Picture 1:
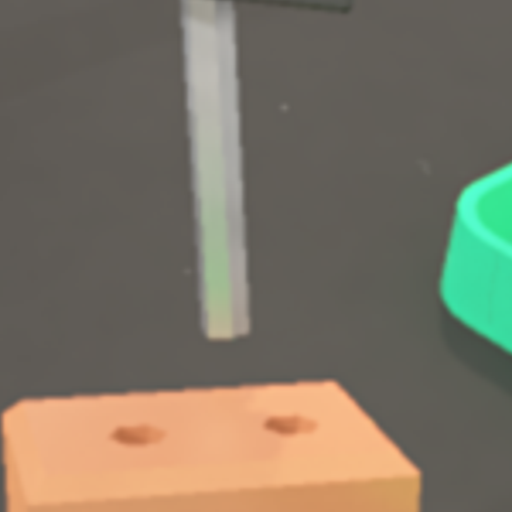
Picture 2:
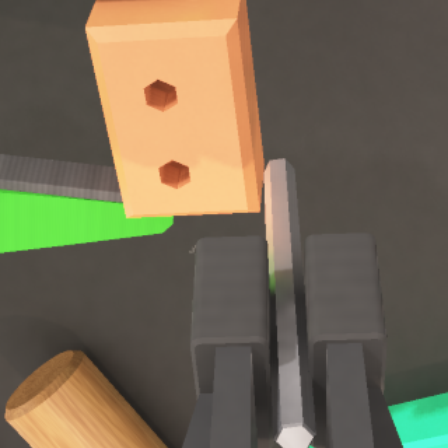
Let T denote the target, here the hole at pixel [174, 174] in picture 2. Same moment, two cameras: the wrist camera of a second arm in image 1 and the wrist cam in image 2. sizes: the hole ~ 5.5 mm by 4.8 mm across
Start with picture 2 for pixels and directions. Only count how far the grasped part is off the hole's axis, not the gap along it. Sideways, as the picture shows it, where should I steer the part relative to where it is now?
Further left
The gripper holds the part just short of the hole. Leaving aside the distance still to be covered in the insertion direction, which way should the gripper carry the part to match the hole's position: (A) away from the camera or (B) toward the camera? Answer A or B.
A
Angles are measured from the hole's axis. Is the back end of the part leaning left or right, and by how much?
Right, 3°
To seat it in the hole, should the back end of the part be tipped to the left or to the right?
left
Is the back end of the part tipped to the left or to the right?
right
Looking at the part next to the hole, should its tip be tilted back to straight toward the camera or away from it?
Its tip should be tilted back toward the camera.
